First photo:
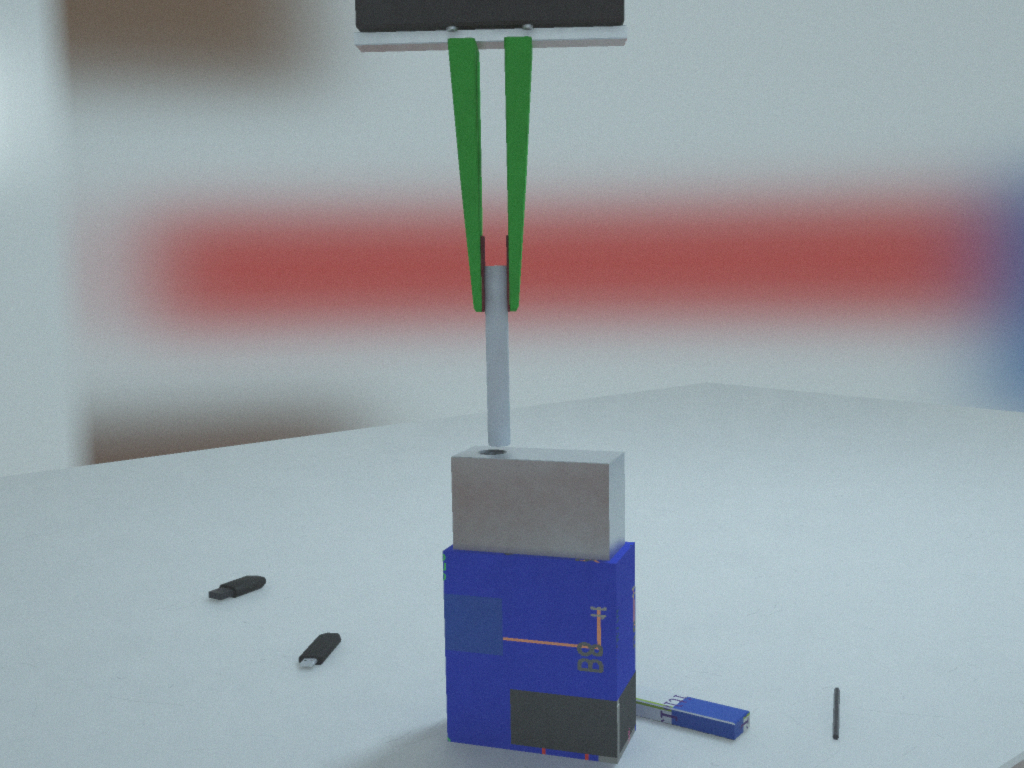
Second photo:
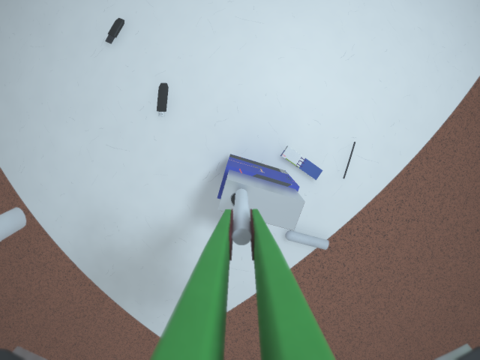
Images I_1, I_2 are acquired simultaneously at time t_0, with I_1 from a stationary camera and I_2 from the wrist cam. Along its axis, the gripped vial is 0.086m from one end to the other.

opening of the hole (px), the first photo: (491, 452)
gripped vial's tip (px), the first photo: (499, 445)
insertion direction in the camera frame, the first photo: [0.02, 0.99, 0.11]
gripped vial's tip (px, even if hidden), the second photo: (241, 194)
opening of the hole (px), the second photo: (237, 199)
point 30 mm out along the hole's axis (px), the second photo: (237, 211)
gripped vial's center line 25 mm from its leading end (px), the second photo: (241, 203)
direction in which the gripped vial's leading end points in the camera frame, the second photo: [0.00, -0.23, 0.97]
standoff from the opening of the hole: 2.4 mm
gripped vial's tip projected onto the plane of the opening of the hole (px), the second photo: (241, 193)
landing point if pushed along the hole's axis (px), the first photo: (499, 449)
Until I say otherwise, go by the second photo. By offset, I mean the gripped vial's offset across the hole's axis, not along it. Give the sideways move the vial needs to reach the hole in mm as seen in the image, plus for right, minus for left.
-3.2 mm
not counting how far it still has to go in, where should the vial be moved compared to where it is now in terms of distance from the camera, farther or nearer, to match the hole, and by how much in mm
farther, 6.1 mm
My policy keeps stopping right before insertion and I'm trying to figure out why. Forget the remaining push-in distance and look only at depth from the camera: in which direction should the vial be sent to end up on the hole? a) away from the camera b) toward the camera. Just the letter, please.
a
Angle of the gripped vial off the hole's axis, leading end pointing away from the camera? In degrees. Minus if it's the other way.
0
